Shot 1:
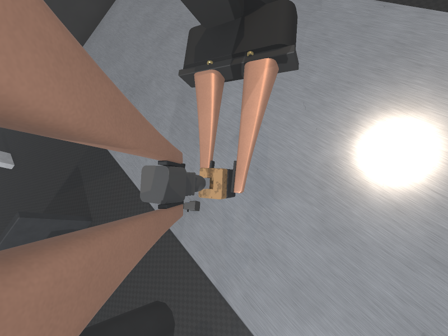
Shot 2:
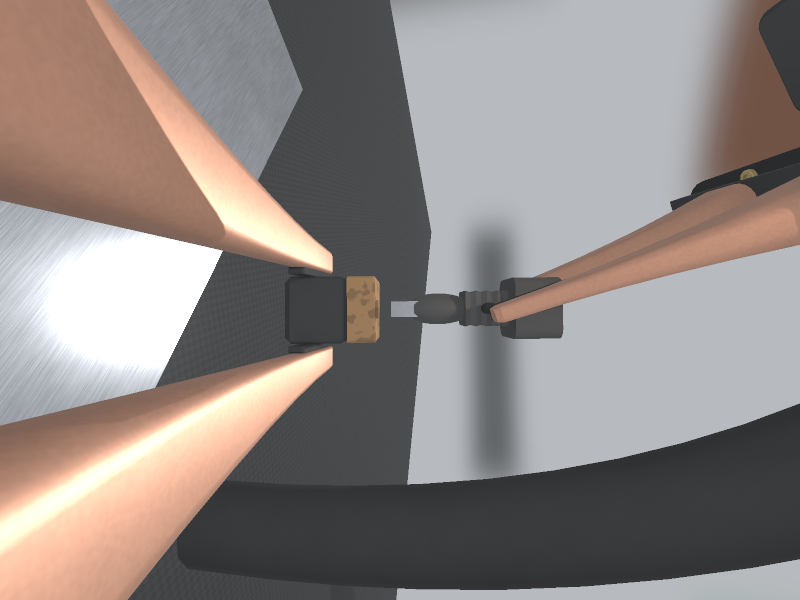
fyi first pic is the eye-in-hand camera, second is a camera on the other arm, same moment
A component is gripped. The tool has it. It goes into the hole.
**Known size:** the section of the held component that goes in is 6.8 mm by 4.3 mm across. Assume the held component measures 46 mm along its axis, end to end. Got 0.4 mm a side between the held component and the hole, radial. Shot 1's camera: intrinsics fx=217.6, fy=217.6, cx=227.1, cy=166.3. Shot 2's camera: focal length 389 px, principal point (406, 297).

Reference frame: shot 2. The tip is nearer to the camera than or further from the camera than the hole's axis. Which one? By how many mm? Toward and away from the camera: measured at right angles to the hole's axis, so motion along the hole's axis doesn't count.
0.1 mm nearer
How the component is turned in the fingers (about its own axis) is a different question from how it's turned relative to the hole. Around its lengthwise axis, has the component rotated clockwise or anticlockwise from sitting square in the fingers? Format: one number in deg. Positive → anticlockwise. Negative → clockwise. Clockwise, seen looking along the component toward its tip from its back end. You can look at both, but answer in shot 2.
-4
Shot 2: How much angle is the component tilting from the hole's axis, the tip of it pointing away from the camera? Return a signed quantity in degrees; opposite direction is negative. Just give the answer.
0
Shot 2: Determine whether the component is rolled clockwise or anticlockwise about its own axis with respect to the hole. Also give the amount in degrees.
0 deg
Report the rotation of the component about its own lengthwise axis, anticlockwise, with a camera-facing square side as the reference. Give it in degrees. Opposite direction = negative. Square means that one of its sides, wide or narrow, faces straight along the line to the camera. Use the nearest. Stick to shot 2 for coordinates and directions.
0
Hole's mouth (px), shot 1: (210, 183)
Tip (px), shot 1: (206, 183)
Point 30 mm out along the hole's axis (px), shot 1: (181, 183)
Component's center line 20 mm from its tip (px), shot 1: (188, 183)
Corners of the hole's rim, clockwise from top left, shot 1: (206, 177), (213, 177), (213, 189), (206, 188)
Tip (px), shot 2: (391, 309)
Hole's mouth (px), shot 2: (377, 309)
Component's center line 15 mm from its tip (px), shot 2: (443, 308)
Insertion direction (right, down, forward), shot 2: [-1.00, 0.01, -0.01]
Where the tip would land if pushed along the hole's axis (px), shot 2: (377, 309)
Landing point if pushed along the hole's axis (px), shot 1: (210, 183)
